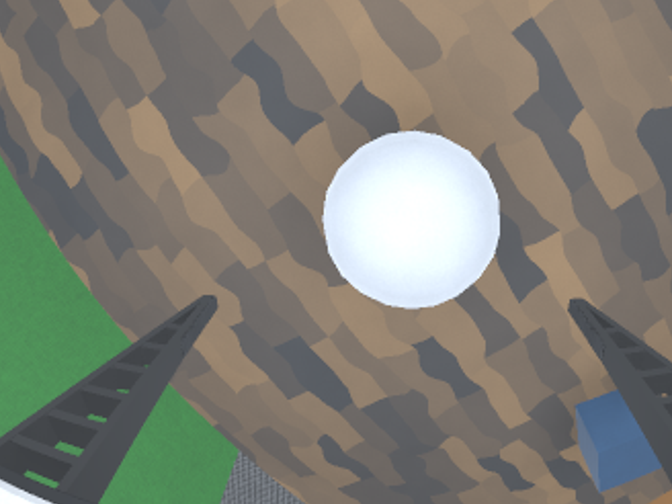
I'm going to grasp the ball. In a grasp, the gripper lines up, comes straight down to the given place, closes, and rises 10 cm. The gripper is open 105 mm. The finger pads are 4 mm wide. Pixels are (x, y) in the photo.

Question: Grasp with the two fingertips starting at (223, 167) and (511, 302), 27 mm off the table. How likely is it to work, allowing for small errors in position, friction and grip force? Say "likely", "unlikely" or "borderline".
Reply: borderline
